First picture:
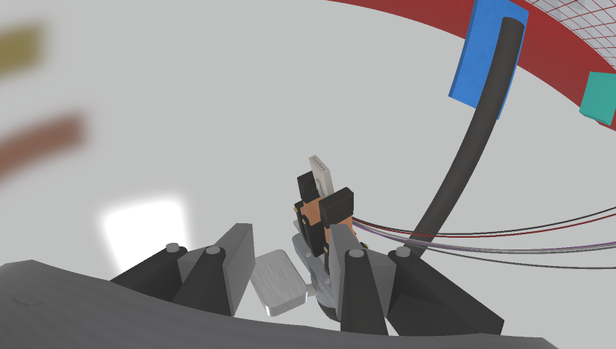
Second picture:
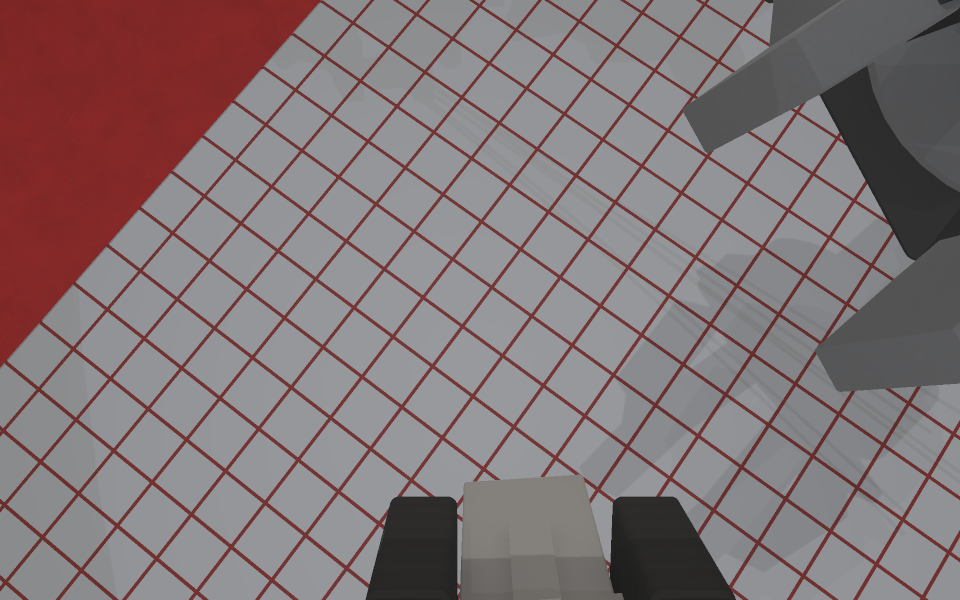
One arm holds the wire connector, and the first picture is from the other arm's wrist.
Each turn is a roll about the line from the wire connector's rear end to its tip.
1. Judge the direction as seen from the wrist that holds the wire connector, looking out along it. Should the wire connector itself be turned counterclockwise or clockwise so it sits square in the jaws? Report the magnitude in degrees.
Clockwise, 4 degrees
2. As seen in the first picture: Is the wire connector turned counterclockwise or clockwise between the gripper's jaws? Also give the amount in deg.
Clockwise, 4 degrees
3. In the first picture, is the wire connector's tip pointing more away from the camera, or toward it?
Toward
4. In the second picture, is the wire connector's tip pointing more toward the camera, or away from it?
Away
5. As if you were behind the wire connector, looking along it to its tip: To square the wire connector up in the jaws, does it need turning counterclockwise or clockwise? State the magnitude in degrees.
Clockwise, 4 degrees
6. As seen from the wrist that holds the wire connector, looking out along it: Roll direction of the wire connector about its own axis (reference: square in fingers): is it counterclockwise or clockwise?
Counterclockwise
